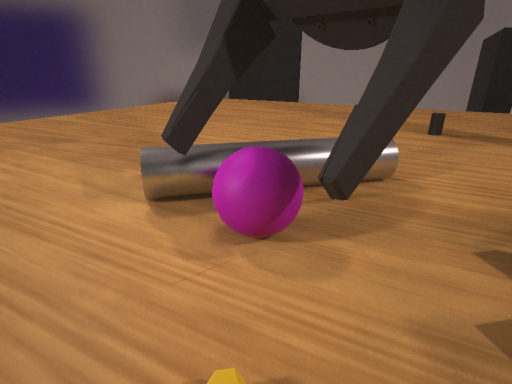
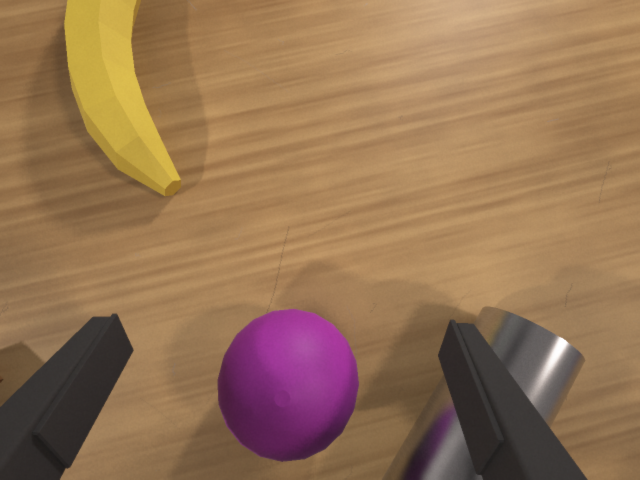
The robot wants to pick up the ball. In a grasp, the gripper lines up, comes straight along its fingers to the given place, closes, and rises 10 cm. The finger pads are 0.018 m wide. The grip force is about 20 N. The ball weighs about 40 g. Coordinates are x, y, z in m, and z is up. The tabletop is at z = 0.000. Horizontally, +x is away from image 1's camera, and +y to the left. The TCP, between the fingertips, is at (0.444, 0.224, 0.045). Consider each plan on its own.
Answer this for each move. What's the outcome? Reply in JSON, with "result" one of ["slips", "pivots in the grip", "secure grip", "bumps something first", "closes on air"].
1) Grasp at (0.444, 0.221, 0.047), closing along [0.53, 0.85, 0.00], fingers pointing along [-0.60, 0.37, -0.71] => {"result": "slips"}
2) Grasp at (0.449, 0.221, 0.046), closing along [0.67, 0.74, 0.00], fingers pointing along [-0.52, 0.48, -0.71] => {"result": "slips"}
